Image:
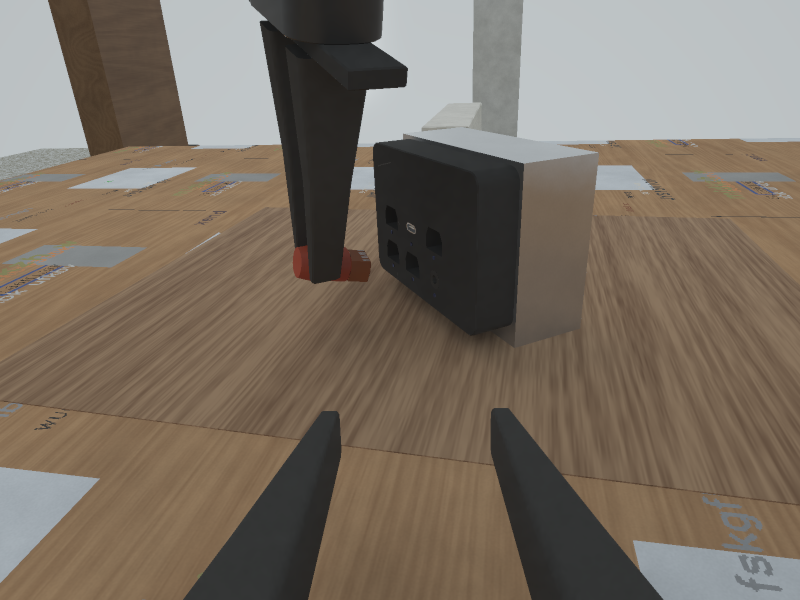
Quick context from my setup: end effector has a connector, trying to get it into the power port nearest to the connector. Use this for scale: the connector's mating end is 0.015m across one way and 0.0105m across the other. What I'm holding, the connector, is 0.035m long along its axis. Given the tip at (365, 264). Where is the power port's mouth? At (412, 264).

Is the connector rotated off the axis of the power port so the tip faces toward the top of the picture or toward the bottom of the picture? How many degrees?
12 degrees down

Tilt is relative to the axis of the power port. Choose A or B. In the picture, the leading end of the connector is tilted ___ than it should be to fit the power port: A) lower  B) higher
A

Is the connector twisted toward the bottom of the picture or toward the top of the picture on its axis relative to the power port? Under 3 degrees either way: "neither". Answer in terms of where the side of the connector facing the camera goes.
down

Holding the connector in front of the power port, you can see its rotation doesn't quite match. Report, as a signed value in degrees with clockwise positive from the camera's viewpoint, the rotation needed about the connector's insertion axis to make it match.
-15 degrees

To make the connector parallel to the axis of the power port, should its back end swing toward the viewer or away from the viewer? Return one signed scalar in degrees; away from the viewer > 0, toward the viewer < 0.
4

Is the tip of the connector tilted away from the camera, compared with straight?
Yes

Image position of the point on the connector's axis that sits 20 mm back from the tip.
(327, 263)

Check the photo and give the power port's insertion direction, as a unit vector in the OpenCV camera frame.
[0.90, -0.21, 0.37]

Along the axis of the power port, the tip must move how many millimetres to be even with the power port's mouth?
25.6 mm

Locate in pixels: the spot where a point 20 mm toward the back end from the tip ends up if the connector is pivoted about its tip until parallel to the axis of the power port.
(327, 272)

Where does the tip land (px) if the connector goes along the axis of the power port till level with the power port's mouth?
(411, 255)

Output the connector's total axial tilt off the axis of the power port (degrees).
13
